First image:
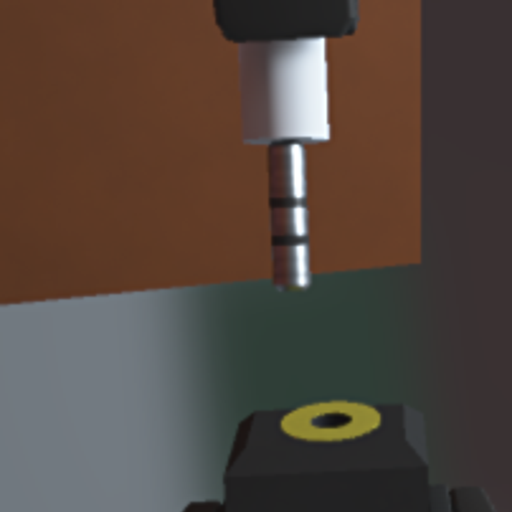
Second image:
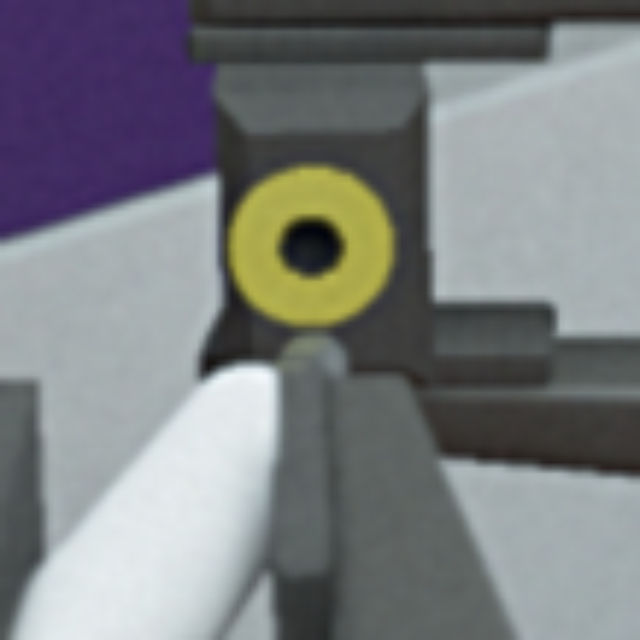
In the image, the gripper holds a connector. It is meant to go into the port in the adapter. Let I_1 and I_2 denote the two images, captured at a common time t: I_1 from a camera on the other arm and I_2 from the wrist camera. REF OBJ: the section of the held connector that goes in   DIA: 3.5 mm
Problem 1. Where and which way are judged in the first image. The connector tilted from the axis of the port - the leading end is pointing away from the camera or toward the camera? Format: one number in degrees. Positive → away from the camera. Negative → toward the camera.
-13
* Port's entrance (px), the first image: [331, 420]
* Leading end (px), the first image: [291, 290]
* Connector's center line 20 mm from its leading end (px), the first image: [282, 76]
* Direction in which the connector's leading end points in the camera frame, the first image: [0.04, 1.00, 0.05]
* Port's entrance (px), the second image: [311, 246]
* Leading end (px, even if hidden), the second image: [317, 361]
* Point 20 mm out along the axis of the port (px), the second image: [314, 346]
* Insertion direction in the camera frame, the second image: [-0.08, -0.16, 0.98]
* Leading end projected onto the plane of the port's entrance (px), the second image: [314, 293]
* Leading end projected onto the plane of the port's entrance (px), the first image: [301, 423]
